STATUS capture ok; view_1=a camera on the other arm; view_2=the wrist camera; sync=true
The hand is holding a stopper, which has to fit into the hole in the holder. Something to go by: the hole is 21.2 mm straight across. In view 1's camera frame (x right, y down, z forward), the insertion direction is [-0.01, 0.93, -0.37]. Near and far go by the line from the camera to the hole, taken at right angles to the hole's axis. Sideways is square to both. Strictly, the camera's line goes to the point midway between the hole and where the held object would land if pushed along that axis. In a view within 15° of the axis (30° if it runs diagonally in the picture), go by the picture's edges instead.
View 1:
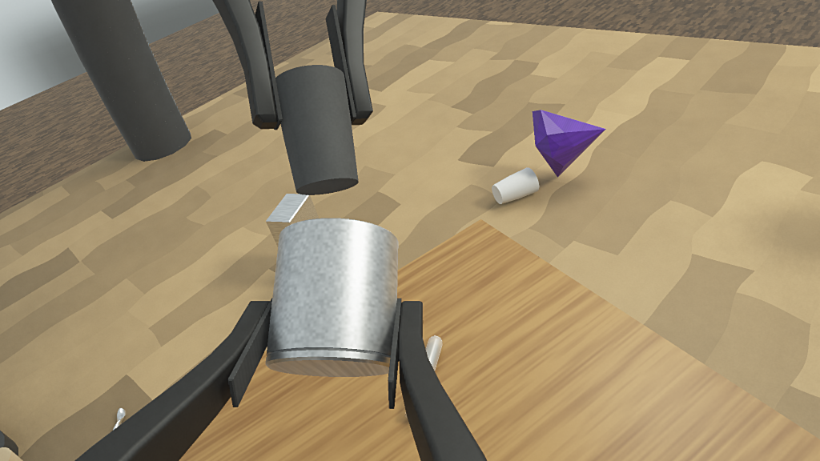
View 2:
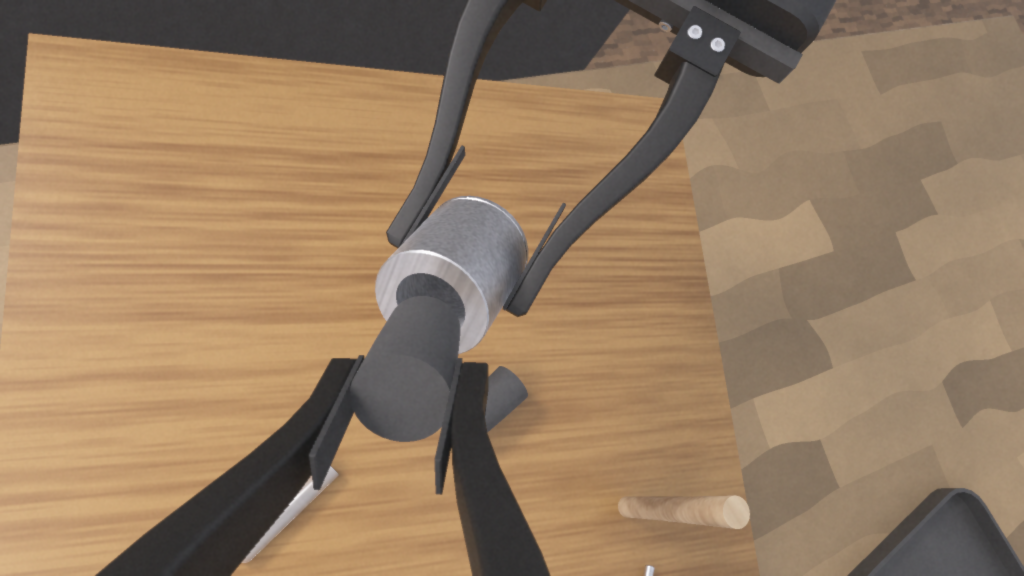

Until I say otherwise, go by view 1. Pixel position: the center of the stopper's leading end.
[327, 186]
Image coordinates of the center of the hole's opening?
[339, 240]
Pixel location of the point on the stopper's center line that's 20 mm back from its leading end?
[316, 122]
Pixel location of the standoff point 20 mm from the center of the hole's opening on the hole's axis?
[343, 180]
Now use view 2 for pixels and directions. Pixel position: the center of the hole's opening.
[430, 305]
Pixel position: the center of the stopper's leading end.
[424, 328]
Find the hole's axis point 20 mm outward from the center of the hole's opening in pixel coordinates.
[397, 347]
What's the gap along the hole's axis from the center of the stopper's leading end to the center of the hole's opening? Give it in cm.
1.49 cm
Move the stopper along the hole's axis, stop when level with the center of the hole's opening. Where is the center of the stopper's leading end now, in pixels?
[447, 298]
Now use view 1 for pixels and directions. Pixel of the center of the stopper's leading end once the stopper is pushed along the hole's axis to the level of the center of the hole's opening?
[324, 233]
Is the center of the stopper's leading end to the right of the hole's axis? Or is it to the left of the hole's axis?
Left
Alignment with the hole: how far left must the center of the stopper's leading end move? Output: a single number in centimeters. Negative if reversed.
-0.45
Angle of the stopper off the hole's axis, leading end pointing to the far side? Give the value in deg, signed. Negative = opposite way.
13
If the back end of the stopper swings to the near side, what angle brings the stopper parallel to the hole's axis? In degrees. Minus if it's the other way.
-13
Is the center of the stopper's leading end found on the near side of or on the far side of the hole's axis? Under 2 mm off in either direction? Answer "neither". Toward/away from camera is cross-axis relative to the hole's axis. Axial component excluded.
Near side
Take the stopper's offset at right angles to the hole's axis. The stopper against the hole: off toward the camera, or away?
toward the camera
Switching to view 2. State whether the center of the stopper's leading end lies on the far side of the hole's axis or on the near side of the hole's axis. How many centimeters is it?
0.61 cm to the near side
